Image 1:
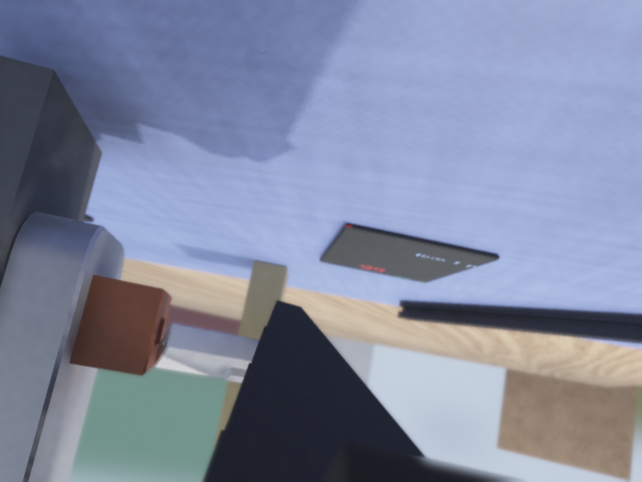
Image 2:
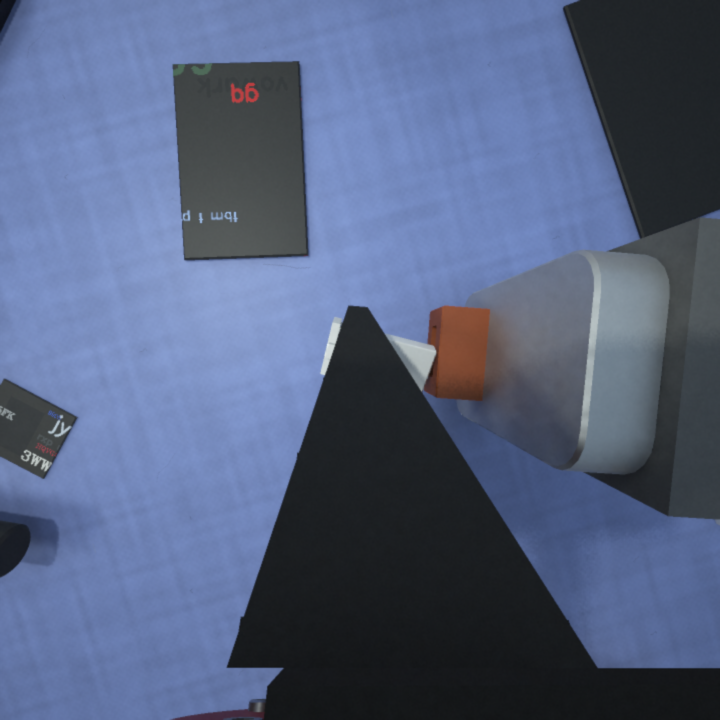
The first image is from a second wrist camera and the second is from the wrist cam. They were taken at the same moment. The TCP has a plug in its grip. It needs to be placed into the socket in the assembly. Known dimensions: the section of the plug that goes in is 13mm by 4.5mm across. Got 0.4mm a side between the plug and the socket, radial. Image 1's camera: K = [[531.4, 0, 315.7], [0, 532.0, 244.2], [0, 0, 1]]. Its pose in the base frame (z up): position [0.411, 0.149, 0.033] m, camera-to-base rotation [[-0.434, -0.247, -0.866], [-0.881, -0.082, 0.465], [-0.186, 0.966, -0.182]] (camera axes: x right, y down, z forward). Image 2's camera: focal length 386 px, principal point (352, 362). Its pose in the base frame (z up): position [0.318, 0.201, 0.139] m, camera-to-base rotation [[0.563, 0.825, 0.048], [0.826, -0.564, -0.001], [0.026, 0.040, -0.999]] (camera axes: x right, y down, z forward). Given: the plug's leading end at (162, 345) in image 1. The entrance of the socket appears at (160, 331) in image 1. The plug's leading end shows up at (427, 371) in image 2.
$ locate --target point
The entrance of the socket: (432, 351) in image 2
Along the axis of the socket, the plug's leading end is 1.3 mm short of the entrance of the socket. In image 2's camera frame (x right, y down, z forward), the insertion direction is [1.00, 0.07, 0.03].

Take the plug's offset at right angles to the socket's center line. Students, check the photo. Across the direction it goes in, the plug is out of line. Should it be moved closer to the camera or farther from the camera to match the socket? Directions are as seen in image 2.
Farther
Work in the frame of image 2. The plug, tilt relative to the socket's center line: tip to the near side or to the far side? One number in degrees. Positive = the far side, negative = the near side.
0
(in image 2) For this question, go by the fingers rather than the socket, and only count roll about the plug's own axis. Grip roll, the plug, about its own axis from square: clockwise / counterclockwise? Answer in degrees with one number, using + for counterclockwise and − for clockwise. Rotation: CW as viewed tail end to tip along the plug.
29
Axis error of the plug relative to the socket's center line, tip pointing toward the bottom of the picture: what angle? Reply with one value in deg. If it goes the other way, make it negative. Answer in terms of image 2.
10
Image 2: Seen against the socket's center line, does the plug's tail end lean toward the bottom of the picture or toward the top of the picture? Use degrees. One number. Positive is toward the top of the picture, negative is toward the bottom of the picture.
10
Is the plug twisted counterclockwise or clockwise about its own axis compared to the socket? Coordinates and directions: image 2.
clockwise
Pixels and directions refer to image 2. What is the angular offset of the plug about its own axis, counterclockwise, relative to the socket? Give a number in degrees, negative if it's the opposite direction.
-21
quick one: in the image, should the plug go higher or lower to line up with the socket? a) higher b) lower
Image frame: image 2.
a
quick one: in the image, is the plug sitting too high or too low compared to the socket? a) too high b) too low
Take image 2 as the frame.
b
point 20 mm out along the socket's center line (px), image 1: (264, 350)
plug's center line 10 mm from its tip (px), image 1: (216, 355)
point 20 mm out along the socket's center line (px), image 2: (358, 345)
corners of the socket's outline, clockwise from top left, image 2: (432, 326), (436, 325), (432, 377), (428, 376)
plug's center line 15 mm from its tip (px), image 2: (372, 357)
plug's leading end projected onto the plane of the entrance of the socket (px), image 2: (432, 371)
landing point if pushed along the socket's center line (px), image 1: (154, 344)
